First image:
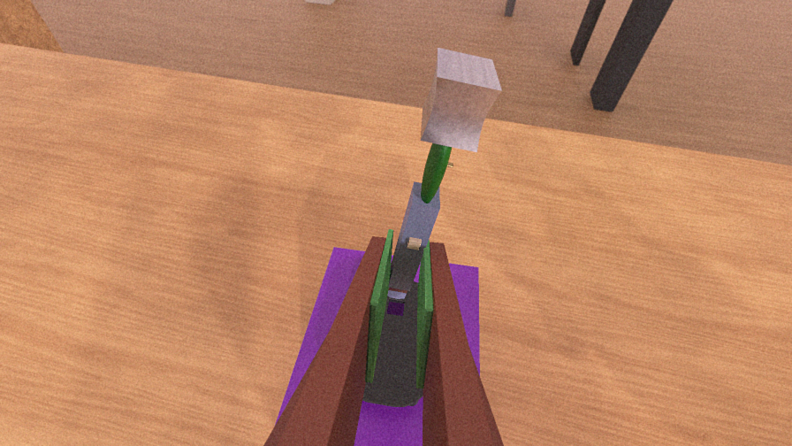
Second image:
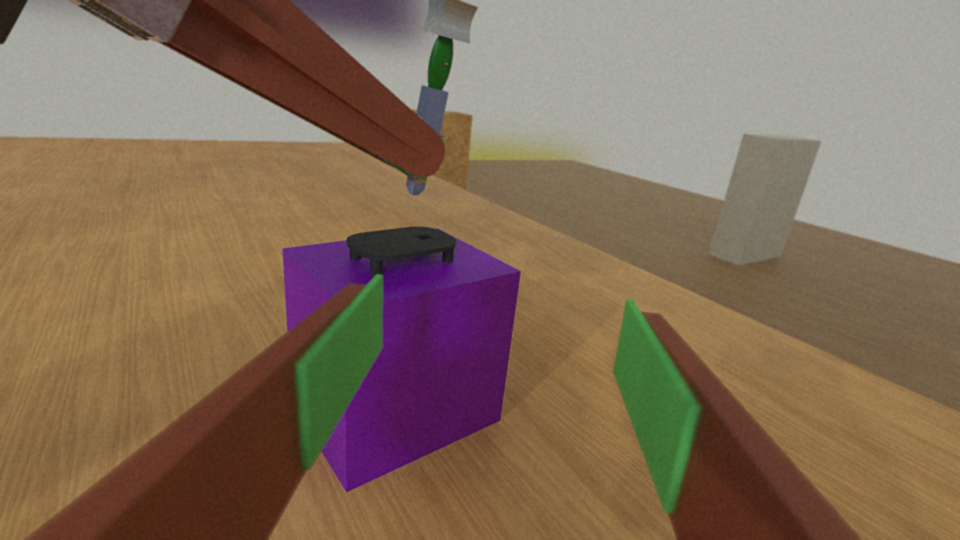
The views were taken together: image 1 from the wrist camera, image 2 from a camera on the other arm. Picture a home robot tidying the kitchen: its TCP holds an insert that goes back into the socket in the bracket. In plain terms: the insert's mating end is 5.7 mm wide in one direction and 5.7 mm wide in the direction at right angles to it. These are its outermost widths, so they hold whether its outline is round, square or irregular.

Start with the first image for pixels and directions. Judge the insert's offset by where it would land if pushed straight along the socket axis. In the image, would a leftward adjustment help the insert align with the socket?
No

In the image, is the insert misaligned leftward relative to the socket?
Yes

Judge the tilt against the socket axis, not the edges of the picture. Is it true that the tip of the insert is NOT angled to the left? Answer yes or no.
no

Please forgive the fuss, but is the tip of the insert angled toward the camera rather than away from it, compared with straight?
Yes

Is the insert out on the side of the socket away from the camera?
No
